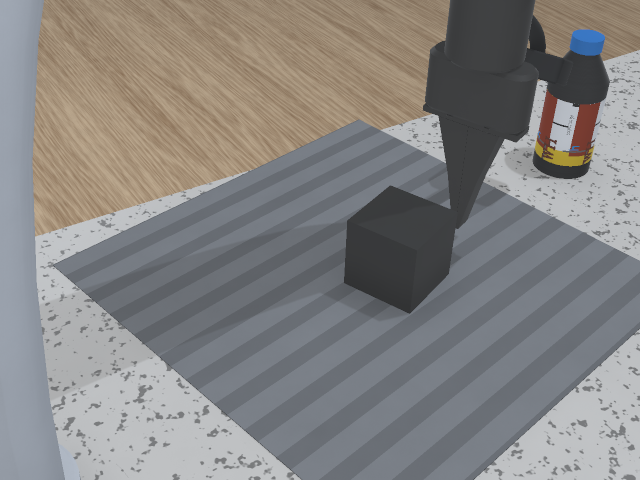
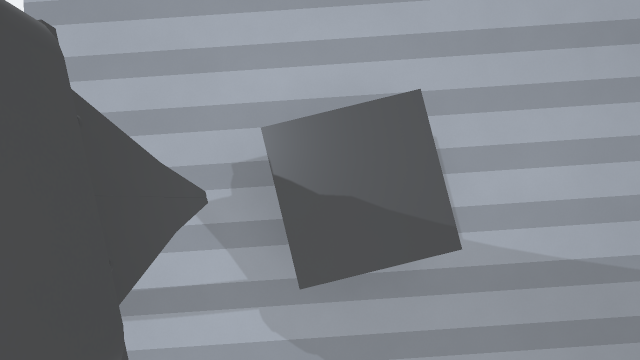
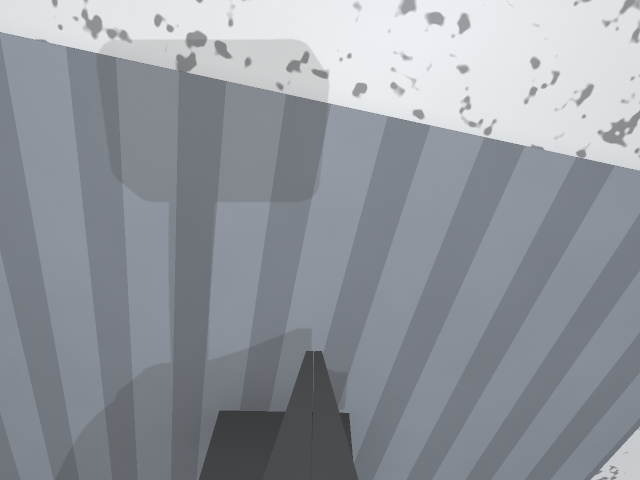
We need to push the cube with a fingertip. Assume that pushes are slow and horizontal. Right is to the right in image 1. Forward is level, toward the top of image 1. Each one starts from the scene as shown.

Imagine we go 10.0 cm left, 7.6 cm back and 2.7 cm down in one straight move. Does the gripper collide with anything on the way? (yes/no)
yes

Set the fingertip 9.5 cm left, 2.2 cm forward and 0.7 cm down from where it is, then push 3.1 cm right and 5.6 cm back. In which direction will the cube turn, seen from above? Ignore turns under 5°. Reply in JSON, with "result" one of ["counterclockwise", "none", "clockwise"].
{"result": "clockwise"}

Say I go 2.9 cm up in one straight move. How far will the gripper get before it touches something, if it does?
All the way
